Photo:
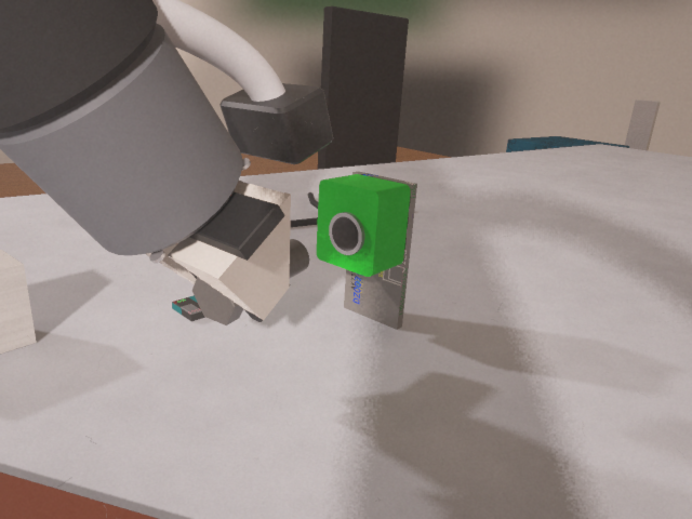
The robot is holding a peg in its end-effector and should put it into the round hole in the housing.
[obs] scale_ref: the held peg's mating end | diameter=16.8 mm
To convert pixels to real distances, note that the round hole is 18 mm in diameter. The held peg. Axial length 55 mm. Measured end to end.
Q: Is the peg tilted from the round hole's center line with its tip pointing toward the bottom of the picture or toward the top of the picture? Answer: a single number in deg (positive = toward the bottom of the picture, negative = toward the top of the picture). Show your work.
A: Tip at (297, 254)
50 mm back along its center line: (221, 294)
If it were straight, that would be at (211, 280)
The difference has a component of 15.2 px toward the bottom of the picture
At about 2.41 px/mm, that's 15.2 / 2.41 = 6.3 mm
Its rear end leans asin(6.3 / 50) = 7° that way, so its tip points toward the top of the picture
Answer: -7
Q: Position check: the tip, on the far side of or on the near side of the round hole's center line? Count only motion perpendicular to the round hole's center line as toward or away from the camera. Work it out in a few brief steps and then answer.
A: Tip at (297, 254), round hole at (345, 234)
Gap along the axis ≈ 27.5 mm
Pushed straight in, it lands at (334, 243)
Its miss has a component of 12.8 px to the far side
Scale that way ≈ 1.41 px/mm
Offset = 12.8 / 1.41 = 9.1 mm
Answer: Far side
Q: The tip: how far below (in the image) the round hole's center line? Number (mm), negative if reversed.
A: 3.0
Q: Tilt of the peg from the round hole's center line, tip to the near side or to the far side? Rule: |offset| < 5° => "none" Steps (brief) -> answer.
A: If it were straight, the peg would be seen about 48° from end-on
It's seen about 45° from end-on
Its rear end leans 48 - 45 = 3° to the near side, so its tip points to the far side
Answer: none
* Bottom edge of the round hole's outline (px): (350, 250)
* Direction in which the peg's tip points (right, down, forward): [0.56, -0.33, 0.76]
